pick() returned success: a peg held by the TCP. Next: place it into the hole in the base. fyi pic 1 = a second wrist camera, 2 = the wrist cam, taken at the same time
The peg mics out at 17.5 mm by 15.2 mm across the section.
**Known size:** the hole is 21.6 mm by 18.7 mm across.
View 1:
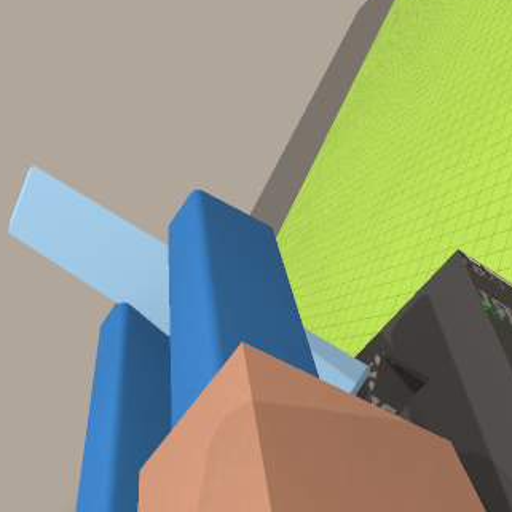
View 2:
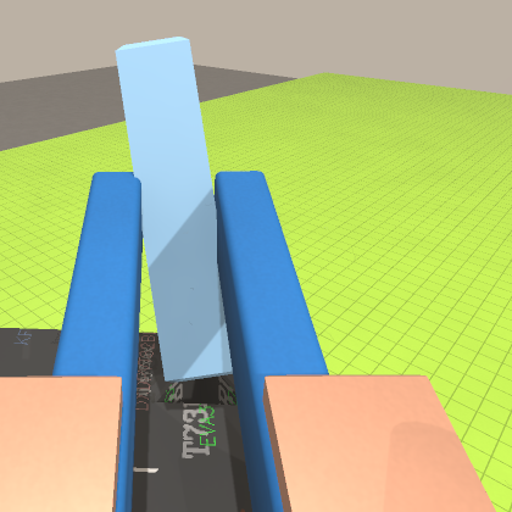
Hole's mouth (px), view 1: (385, 393)
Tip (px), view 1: (353, 390)
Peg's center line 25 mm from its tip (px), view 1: (238, 319)
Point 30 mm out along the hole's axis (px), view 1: (258, 311)
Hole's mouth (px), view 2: (200, 382)
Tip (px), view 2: (202, 369)
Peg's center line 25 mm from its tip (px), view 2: (186, 263)
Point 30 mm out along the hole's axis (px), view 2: (201, 271)
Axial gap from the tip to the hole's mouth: 8.2 mm
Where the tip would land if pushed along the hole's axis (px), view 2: (202, 400)
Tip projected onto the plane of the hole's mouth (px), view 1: (389, 413)
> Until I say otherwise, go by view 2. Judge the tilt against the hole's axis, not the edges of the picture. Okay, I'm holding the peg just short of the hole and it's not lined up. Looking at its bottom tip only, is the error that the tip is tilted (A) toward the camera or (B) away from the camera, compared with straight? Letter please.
A
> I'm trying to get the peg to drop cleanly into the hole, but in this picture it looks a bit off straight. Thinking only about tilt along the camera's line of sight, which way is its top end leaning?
Away from the camera
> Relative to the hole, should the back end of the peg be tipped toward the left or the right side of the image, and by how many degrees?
Toward the right side, 9 degrees
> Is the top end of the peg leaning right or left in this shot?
Left.
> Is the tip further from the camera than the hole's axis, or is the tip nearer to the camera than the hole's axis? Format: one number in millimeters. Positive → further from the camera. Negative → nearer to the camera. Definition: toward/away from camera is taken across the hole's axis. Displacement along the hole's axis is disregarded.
-5.8
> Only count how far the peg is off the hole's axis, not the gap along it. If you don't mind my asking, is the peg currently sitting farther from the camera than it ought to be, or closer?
closer
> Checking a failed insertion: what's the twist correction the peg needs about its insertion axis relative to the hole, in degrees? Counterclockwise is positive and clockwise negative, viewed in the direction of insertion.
-3°
